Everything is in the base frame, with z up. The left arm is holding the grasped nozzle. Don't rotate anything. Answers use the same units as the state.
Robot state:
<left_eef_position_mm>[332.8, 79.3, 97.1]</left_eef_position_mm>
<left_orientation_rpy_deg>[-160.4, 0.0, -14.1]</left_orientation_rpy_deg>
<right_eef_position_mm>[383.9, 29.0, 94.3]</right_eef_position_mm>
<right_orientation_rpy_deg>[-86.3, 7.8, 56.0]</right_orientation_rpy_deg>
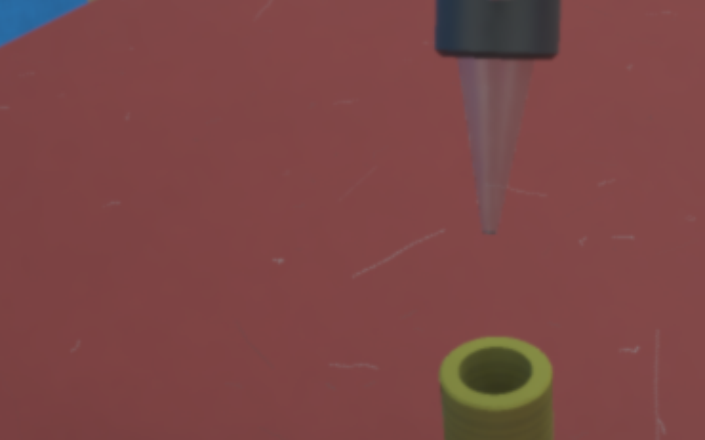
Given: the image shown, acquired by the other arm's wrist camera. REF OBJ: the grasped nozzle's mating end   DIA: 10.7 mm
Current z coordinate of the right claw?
94.3 mm

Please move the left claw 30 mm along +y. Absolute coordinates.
[332.8, 109.3, 97.1]

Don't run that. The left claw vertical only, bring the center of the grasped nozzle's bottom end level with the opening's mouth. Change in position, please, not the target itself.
[0.0, 0.0, -25.9]
